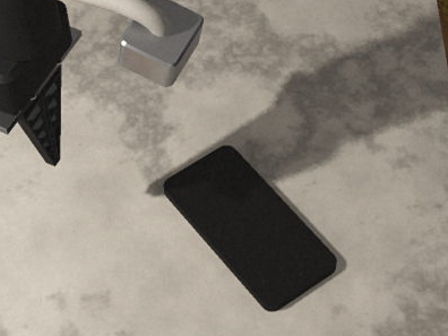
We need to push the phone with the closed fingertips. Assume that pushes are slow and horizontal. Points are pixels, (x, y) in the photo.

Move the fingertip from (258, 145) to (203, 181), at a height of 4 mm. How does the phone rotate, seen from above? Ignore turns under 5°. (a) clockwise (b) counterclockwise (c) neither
b
